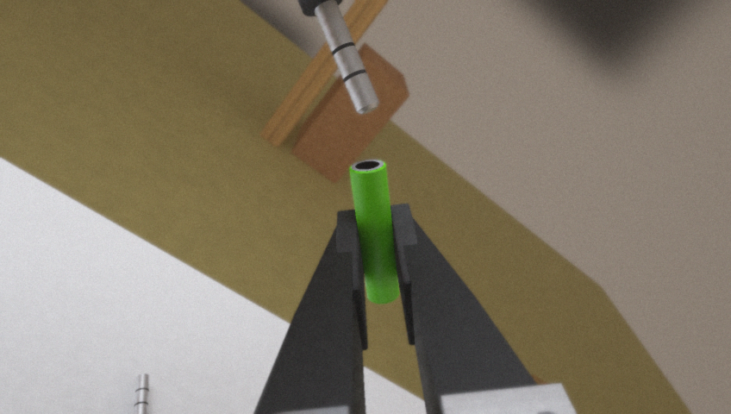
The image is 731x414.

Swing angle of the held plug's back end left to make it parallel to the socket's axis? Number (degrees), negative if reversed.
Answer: -16
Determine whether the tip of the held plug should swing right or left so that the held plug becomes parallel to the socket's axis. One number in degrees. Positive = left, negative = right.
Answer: 16
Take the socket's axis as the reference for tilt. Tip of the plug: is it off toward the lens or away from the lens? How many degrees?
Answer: Toward the lens, 23°
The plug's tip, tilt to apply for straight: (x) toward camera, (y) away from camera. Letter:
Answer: y
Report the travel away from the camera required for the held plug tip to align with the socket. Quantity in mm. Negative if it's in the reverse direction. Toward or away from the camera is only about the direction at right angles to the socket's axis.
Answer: -2
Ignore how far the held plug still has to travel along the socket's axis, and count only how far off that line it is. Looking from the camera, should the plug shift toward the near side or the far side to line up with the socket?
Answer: Near side
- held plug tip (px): (369, 110)
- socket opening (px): (367, 165)
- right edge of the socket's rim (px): (379, 163)
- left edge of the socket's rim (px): (355, 166)
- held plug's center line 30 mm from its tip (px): (324, 3)
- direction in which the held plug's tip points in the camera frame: [0.39, 0.92, 0.02]
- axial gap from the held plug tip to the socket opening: 14 mm
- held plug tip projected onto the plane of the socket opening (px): (375, 161)
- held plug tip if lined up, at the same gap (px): (361, 113)
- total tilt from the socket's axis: 28 deg
